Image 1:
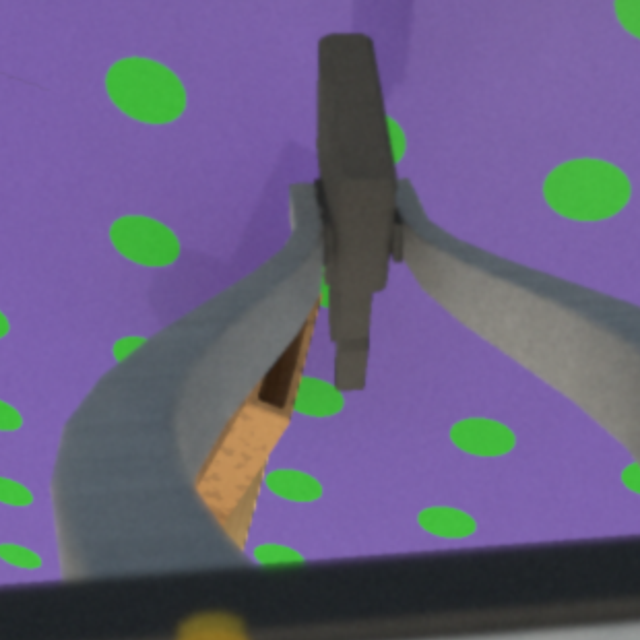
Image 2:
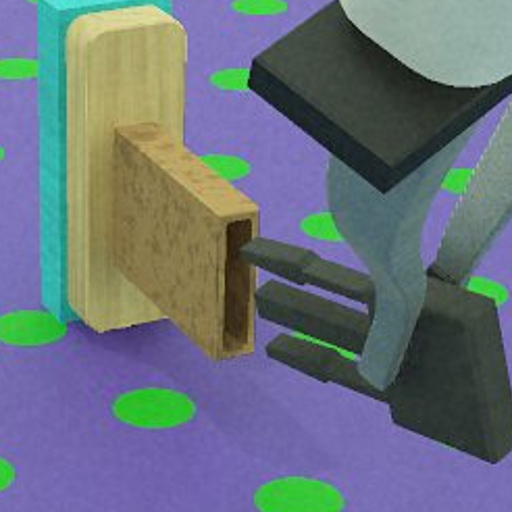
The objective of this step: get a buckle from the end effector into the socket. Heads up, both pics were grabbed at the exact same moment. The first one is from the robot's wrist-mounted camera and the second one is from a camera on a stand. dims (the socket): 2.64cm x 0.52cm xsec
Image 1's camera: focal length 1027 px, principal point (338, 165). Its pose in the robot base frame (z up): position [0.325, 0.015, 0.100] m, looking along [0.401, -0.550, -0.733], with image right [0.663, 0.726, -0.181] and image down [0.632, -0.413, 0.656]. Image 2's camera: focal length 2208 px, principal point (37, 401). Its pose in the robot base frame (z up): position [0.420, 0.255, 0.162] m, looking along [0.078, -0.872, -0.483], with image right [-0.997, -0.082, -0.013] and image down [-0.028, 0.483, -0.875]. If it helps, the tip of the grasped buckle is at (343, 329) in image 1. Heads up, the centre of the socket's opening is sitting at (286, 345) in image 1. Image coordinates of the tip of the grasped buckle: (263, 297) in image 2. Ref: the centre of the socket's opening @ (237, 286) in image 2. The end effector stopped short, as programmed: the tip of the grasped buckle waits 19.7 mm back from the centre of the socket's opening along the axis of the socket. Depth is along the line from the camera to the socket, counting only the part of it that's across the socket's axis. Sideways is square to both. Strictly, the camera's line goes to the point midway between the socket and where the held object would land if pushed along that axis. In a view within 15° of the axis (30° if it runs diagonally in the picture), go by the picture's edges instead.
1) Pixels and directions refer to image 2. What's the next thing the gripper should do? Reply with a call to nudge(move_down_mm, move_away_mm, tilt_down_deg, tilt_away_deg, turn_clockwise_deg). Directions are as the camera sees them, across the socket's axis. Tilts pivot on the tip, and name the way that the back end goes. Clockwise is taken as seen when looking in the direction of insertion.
nudge(1.6, 9.2, 16, -10, 16)
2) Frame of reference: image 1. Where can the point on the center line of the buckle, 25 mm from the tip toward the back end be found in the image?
(348, 231)
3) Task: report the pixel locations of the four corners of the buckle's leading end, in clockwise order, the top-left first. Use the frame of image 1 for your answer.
(323, 274), (350, 272), (365, 389), (335, 391)
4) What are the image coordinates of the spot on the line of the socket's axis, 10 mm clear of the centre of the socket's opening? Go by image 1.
(304, 314)
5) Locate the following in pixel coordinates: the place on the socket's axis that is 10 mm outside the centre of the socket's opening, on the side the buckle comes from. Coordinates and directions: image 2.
(262, 309)
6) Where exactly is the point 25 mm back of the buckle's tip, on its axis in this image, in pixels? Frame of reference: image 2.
(372, 337)
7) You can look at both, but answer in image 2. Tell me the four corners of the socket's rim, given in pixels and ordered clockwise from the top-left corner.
(226, 222), (252, 218), (247, 348), (222, 353)
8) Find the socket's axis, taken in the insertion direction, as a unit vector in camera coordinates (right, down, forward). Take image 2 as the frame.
[-0.38, -0.44, 0.81]
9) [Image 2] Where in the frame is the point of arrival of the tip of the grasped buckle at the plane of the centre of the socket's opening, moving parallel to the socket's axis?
(212, 252)
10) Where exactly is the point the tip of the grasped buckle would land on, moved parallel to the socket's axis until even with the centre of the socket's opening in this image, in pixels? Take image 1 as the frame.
(304, 389)
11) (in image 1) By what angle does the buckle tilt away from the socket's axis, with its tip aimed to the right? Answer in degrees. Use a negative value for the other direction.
17
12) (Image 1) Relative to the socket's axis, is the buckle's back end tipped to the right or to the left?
Left
